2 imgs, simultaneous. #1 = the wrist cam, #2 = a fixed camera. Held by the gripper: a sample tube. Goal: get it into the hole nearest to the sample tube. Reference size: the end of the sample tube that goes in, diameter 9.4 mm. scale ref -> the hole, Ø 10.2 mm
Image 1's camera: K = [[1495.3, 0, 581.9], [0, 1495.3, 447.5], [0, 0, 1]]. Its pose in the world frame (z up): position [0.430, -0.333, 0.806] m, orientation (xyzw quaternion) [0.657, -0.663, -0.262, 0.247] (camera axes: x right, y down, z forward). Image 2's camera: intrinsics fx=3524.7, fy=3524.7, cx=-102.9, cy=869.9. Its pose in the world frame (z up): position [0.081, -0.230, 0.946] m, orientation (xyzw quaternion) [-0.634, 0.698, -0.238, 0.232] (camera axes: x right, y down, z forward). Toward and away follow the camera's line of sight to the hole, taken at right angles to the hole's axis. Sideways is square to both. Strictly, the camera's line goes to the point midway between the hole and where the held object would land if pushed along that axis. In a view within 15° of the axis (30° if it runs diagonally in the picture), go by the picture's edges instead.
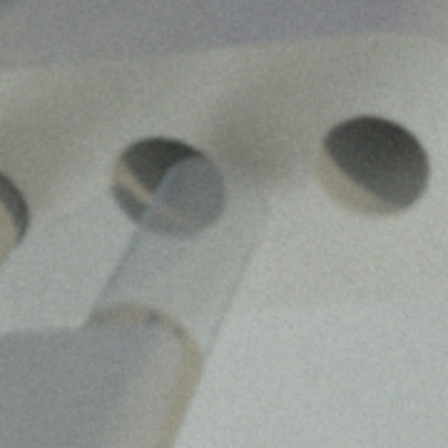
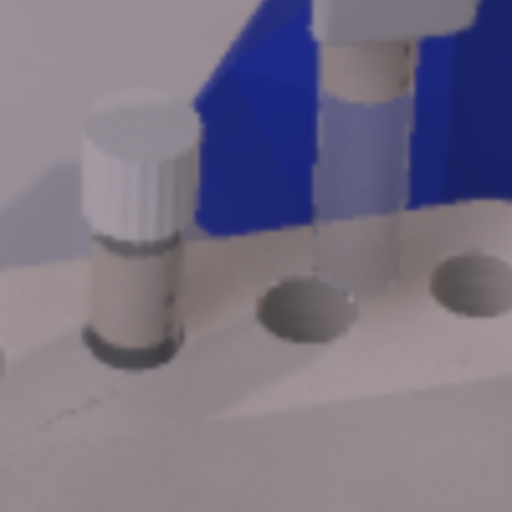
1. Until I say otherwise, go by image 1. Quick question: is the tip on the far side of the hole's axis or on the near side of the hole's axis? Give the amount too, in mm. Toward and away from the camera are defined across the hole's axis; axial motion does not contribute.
Near side, 3.3 mm
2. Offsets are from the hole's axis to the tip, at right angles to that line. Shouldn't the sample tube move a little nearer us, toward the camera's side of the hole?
No
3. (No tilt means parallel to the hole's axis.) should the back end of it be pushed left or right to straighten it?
right
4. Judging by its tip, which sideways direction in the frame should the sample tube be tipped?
Left
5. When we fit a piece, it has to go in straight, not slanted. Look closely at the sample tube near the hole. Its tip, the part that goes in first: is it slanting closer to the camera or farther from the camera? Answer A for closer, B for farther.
B
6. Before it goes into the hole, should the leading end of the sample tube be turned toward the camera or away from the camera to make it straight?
toward
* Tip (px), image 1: [216, 199]
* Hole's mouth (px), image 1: [169, 188]
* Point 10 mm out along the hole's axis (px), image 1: [143, 252]
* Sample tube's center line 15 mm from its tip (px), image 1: [172, 289]
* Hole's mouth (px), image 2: [306, 308]
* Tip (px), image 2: [355, 273]
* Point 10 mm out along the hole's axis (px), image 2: [313, 236]
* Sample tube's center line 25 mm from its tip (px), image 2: [367, 72]
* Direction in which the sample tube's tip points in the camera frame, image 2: [0.05, 0.68, 0.73]
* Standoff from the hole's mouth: 3.5 mm
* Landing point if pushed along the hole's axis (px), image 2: [353, 298]
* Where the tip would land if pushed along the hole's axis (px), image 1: [224, 178]
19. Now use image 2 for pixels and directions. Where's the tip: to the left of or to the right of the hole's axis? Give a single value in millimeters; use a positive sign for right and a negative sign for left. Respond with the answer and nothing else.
4.8
